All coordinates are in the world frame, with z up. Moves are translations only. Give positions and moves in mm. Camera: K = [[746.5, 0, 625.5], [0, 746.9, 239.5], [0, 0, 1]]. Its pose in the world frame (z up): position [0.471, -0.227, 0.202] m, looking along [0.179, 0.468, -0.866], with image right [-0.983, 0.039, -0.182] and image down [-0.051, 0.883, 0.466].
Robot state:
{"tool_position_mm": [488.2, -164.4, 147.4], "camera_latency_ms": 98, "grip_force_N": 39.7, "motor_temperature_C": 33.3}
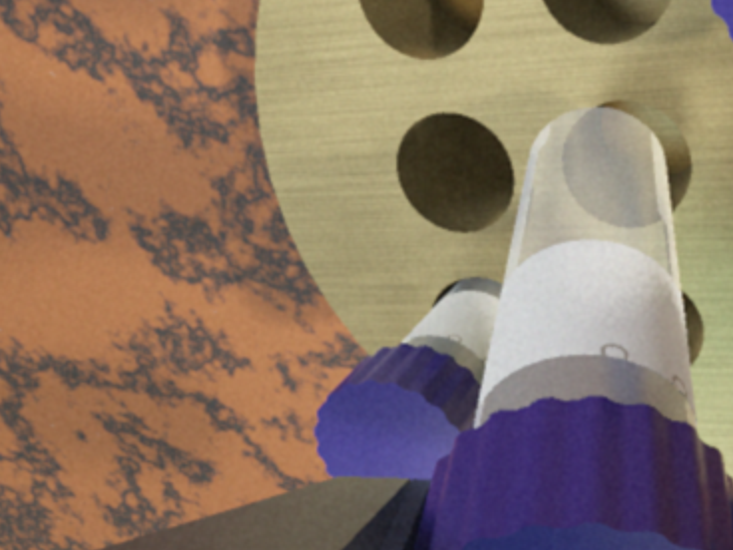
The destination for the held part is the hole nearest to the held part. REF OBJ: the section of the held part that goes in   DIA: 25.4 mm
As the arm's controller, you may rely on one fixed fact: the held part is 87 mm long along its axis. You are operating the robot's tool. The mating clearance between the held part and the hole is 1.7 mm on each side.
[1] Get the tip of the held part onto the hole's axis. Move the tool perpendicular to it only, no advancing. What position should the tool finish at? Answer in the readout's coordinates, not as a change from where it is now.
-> [487.3, -158.3, 148.1]
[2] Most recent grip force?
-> 39.7 N
